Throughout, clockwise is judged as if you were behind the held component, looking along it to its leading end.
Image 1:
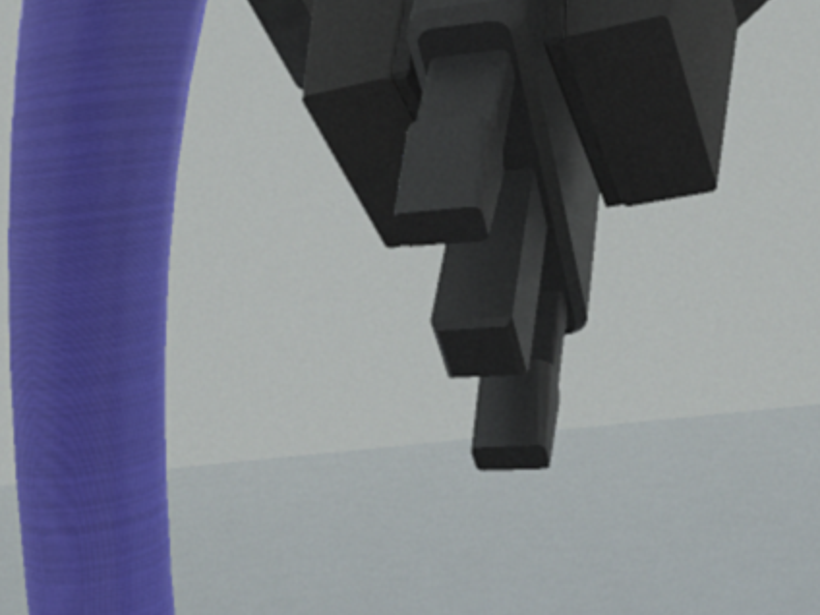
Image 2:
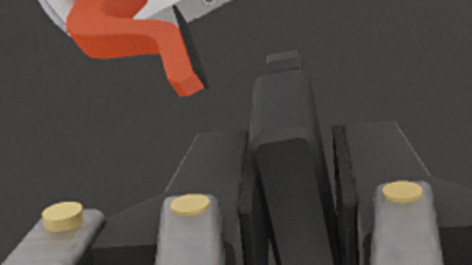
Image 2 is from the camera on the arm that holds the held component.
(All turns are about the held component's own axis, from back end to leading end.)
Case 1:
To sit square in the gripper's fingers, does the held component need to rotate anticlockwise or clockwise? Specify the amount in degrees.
Clockwise, 7°
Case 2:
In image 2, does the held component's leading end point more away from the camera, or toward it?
Away
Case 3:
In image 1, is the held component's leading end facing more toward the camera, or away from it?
Toward
